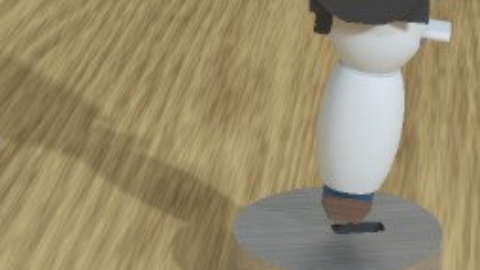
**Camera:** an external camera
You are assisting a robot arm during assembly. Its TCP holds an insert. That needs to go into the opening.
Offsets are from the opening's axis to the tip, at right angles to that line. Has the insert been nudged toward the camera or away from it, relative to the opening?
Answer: Toward it

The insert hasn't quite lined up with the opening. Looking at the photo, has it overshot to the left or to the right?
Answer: It has overshot to the left.

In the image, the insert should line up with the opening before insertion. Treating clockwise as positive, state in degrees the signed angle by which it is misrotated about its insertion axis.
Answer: +15°

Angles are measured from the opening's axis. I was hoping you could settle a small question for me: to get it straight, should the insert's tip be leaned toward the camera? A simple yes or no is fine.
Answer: Yes

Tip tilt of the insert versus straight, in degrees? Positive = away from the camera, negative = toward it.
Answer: +4°

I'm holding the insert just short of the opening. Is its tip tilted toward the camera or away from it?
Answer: Away from the camera.

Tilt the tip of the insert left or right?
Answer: Right

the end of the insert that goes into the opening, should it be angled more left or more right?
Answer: right
